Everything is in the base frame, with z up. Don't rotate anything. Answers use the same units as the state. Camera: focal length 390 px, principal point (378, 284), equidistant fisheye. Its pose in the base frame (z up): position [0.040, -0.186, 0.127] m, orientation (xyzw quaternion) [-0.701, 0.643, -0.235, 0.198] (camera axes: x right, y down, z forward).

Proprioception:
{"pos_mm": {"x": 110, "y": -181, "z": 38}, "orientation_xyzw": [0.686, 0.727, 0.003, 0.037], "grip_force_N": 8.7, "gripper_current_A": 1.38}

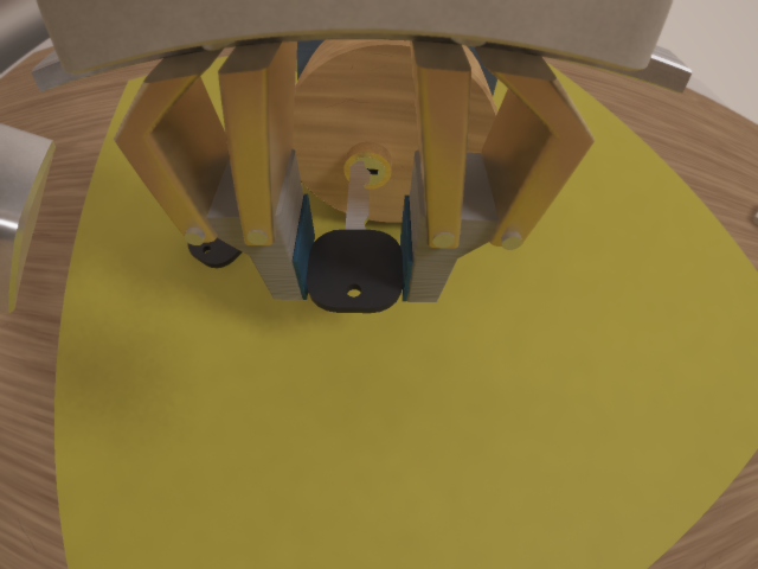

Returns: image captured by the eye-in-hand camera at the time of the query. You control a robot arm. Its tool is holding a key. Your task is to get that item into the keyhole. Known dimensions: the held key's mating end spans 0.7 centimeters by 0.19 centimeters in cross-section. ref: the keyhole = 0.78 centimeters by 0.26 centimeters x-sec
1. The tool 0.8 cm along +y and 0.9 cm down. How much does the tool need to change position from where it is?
{"x": 0, "y": 8, "z": -9}

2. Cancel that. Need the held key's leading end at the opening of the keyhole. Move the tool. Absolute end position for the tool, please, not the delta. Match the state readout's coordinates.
{"x": 113, "y": -183, "z": 32}
